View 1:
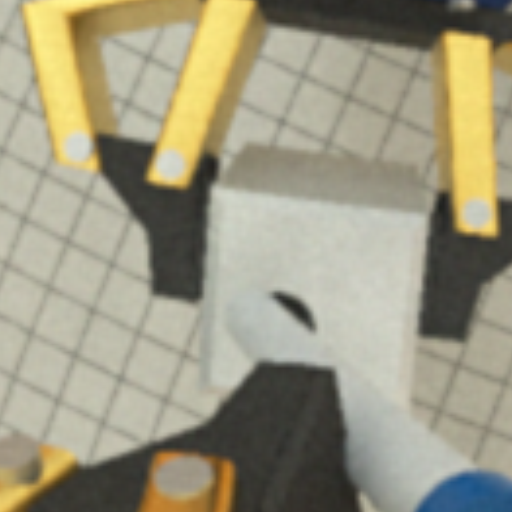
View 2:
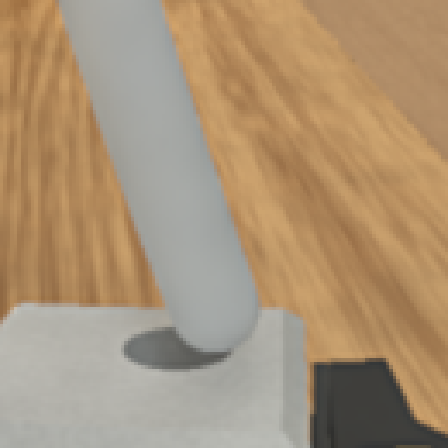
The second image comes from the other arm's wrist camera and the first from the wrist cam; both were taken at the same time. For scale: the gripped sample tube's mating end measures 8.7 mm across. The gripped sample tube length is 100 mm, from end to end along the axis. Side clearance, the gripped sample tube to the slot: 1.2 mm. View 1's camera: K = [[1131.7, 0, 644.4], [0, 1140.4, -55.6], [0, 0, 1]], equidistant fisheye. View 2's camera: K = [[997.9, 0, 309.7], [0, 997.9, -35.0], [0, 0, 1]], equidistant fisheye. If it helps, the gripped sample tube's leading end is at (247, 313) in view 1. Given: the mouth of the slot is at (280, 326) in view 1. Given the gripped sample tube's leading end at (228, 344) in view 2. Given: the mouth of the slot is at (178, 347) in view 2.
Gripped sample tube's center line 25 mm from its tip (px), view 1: (280, 347)
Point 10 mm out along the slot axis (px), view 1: (275, 346)
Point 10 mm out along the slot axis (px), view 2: (174, 253)
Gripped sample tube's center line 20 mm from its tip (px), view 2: (161, 159)
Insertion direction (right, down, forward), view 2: [0.01, 1.00, 0.02]
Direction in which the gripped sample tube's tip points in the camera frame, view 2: [0.28, 0.95, 0.15]
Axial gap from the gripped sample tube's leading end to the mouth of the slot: 1 mm
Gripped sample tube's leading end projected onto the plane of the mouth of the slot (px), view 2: (228, 355)
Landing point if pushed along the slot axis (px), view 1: (248, 310)

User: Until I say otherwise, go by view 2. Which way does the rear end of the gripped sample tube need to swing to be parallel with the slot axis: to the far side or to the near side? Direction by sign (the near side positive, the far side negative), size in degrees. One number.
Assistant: -6

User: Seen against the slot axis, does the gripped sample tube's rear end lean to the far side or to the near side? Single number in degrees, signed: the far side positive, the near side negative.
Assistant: -6

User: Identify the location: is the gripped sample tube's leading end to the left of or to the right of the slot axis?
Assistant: Right

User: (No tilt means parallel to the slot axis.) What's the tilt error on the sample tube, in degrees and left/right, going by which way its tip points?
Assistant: 16° right

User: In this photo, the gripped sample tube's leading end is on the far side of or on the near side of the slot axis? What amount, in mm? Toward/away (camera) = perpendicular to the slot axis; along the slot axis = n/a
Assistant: 2 mm to the near side

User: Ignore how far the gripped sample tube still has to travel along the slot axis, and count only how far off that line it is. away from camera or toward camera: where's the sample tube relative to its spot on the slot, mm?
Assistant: toward camera, 2 mm
